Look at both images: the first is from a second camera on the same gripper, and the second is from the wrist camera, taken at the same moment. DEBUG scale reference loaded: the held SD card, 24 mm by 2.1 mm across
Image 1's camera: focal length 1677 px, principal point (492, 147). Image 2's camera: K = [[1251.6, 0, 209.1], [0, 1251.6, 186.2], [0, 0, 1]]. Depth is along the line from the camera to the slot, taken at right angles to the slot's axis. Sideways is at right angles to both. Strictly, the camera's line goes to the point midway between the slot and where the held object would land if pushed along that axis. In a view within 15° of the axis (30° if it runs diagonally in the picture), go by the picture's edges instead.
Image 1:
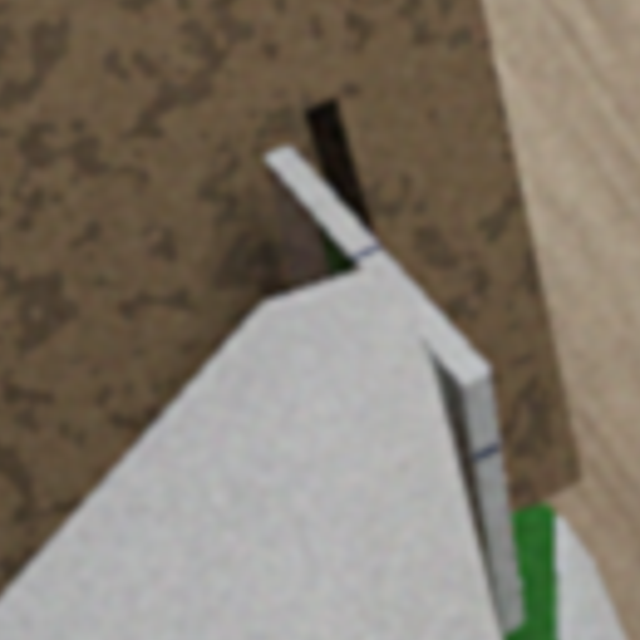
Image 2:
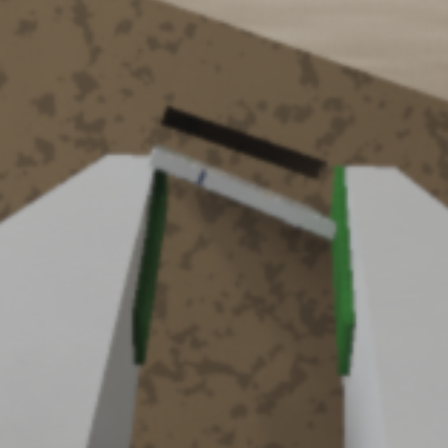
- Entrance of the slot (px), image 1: (355, 229)
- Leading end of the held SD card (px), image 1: (301, 272)
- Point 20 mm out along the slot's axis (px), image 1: (467, 345)
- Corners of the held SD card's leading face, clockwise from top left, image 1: (263, 154), (288, 145), (336, 378), (314, 387)
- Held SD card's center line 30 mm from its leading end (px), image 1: (481, 493)
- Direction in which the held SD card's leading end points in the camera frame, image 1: [-0.49, -0.44, 0.75]
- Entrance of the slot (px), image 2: (243, 143)
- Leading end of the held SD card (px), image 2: (230, 182)
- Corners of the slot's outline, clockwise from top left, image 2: (166, 105), (328, 162), (321, 181), (159, 124)
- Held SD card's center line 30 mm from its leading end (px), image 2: (242, 193)
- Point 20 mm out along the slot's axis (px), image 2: (243, 142)
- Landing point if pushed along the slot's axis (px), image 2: (231, 182)
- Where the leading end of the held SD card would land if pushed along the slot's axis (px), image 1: (291, 260)
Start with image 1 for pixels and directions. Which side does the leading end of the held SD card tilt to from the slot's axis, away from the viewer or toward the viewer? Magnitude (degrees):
Toward, 4°
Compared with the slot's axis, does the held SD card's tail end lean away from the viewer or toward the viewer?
Away
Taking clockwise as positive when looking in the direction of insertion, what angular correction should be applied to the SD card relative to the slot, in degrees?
-3°
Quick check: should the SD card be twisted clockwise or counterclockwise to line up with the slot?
counterclockwise
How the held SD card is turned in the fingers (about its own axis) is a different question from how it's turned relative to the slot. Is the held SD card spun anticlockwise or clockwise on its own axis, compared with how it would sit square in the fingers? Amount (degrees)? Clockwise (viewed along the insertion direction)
Clockwise, 20°
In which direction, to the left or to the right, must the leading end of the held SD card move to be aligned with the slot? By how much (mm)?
Right, 6 mm
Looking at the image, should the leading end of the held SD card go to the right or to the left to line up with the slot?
Right
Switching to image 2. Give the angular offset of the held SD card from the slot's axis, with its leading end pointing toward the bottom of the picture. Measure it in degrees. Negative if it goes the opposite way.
-1
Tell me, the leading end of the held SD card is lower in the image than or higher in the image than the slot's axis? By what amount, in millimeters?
Lower, 6 mm
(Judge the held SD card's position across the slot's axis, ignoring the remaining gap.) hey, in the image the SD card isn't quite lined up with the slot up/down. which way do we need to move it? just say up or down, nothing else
up
